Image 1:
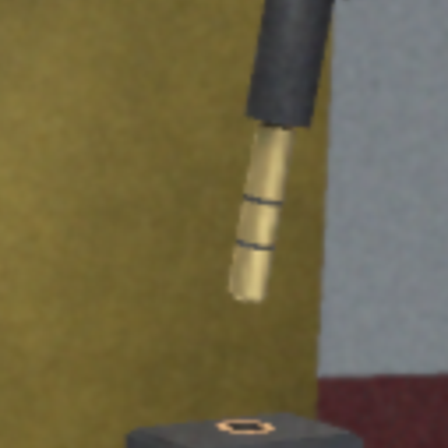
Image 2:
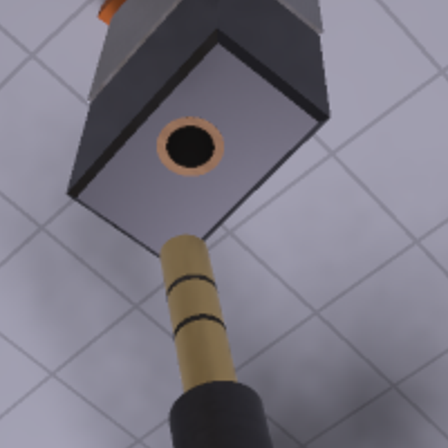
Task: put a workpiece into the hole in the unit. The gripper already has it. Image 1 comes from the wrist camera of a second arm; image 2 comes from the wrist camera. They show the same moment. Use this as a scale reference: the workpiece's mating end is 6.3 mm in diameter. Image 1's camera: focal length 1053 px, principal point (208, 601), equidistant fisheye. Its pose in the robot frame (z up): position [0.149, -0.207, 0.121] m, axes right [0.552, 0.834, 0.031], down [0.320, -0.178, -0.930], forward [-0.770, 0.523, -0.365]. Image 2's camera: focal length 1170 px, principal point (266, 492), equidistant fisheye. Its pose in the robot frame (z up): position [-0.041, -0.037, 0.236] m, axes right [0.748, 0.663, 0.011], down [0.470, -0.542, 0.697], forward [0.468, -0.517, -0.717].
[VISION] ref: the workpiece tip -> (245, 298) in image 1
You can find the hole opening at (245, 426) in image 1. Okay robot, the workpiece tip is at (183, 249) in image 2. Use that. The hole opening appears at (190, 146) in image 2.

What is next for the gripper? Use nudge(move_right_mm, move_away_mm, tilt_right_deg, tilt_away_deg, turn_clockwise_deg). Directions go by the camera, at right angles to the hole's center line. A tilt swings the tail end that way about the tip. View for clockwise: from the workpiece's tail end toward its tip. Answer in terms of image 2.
nudge(-0.3, -3.4, -10, -5, 0)
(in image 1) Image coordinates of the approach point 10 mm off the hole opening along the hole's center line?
(247, 370)
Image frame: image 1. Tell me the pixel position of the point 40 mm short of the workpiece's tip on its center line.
(288, 61)
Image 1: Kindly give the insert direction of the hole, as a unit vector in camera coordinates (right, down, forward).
[-0.03, 0.93, 0.37]
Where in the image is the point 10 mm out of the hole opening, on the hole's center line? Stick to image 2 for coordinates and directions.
(187, 179)
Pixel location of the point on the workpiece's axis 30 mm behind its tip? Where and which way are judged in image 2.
(216, 414)
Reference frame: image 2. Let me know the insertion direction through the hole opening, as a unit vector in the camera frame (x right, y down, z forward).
[-0.01, -0.70, 0.72]
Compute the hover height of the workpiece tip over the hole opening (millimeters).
22.7 mm
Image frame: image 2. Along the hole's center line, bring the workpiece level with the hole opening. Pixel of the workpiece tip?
(190, 167)
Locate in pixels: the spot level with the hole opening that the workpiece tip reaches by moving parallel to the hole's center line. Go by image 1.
(240, 430)
